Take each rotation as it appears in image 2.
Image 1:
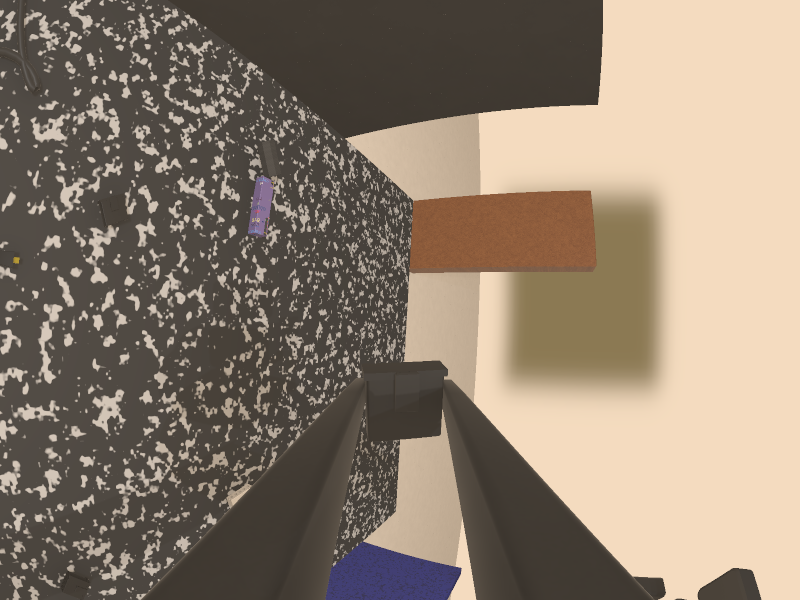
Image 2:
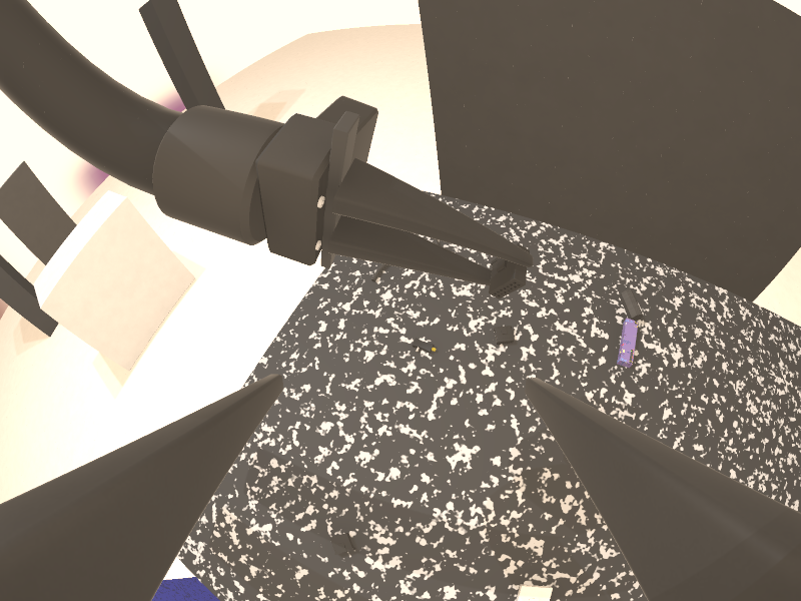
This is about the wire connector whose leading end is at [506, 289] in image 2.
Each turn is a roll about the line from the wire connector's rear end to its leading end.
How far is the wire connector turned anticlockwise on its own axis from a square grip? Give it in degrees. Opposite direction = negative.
-11.2
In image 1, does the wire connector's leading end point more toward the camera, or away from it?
Away
